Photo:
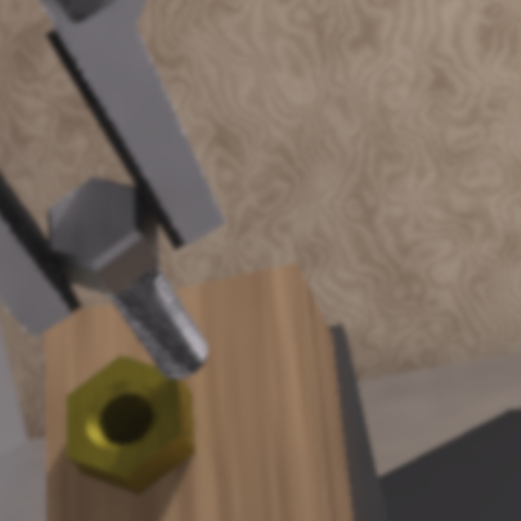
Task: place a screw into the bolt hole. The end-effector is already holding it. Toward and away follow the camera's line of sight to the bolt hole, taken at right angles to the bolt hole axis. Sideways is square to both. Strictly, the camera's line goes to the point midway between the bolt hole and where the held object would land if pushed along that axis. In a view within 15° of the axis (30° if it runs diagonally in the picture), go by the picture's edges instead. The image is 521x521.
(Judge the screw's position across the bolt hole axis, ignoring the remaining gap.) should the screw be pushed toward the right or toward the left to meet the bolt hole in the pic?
toward the left
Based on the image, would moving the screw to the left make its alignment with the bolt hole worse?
No
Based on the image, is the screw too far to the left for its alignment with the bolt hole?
No
